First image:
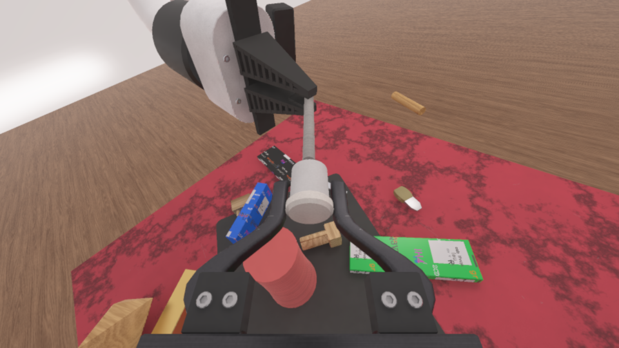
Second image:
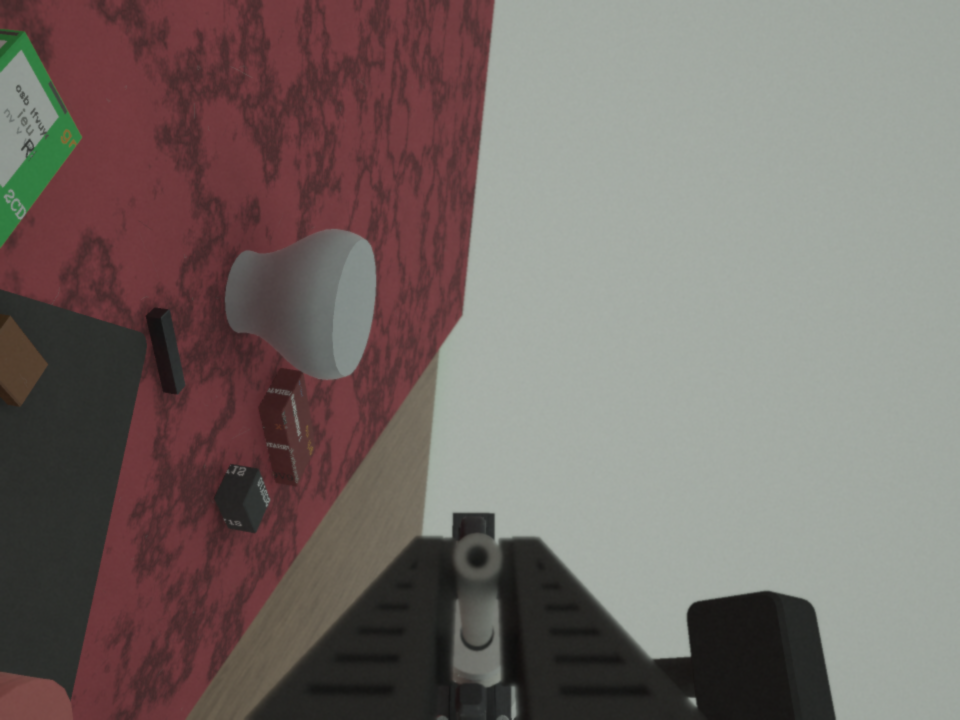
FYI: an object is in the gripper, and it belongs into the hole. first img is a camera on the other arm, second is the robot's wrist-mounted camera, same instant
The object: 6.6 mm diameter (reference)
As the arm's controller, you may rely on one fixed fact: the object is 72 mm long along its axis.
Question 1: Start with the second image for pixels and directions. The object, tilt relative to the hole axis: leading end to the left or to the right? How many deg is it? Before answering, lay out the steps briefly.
Leading end at (477, 630)
50 mm back along its center line: (477, 587)
If it were straight, that would be at (477, 587)
The difference has a component of 0.3 px to the left
At about 6.11 px/mm, that's 0.3 / 6.11 = 0.0 mm
Its rear end leans asin(0.0 / 50) = 0° that way
Answer: 0°

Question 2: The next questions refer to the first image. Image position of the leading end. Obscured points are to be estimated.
(308, 161)

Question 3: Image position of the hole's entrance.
(309, 171)

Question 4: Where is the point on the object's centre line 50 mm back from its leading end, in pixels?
(308, 107)

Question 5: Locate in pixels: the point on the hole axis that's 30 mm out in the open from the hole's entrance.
(309, 133)

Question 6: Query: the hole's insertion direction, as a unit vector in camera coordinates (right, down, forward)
[0.00, 0.76, -0.65]

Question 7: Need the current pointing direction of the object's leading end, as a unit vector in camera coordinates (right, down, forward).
[0.00, 0.76, -0.65]

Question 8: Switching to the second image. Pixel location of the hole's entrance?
(477, 632)

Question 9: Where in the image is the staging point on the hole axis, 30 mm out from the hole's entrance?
(477, 611)

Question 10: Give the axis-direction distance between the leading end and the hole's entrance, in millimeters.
7.3 mm

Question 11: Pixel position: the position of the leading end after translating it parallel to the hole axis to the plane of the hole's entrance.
(477, 634)

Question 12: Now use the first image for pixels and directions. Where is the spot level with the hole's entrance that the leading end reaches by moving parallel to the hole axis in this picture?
(308, 171)

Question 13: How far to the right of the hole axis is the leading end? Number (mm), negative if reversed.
-0.4
